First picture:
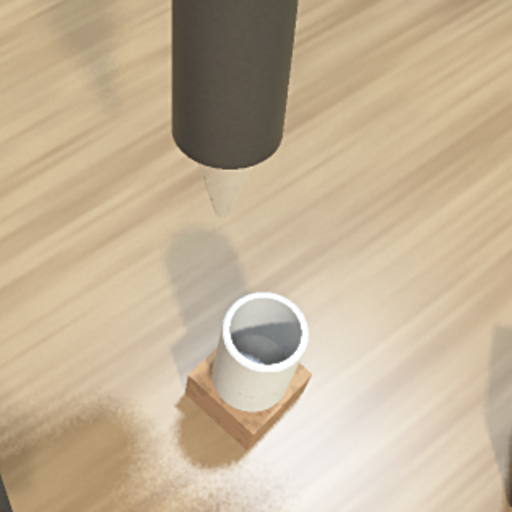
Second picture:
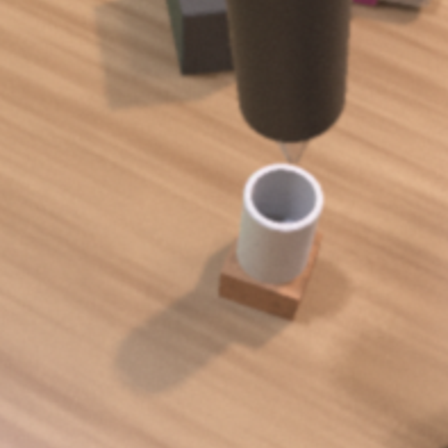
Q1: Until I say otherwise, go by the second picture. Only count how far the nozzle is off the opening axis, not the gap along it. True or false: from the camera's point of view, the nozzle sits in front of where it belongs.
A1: True
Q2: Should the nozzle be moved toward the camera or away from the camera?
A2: away from the camera
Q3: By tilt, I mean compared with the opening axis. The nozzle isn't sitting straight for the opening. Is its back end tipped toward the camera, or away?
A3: Toward
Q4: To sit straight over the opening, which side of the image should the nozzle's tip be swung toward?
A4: Left
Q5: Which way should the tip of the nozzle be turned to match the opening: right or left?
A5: Left
